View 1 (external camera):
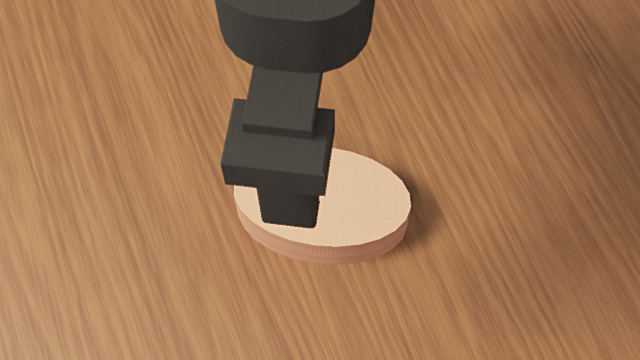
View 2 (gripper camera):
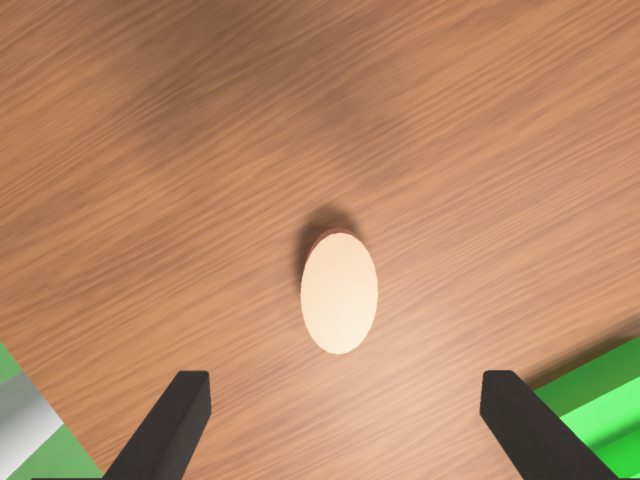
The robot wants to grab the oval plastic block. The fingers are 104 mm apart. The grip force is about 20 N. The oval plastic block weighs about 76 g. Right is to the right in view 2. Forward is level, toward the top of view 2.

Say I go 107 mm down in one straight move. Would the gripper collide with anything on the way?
No
